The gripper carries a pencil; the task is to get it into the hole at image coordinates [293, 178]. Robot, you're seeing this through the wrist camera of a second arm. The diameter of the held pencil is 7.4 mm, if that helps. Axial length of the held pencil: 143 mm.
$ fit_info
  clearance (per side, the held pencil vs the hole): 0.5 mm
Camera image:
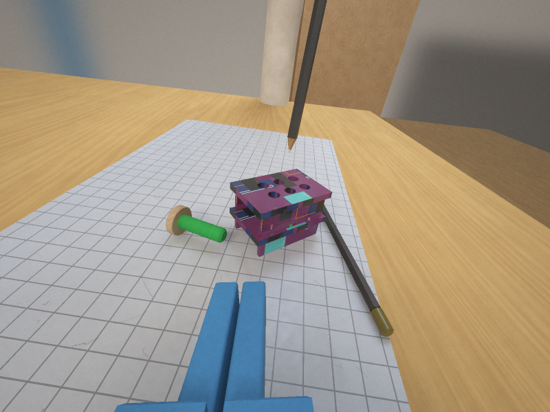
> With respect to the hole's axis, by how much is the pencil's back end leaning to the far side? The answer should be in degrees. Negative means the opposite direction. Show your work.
If it were straight, the pencil would be seen about 69° from end-on
It's seen about 80° from end-on
Its back end leans 80 - 69 = 11° to the far side, so its bottom points to the near side
Answer: 11
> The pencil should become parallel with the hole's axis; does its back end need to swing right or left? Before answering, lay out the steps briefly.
Bottom at [289, 152]
50 mm back along its center line: [304, 78]
If it were straight, that would be at [300, 77]
The difference has a component of 4.1 px right
At about 1.55 px/mm, that's 4.1 / 1.55 = 2.6 mm
Its back end leans asin(2.6 / 50) = 3° that way, so its bottom points left
Answer: Left
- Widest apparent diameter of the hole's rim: 11 px
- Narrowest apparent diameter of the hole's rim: 5 px
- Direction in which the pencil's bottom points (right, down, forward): [-0.19, 0.90, 0.40]
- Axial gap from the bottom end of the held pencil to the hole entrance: 20.0 mm
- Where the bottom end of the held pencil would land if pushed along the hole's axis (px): [285, 176]
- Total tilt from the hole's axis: 11°
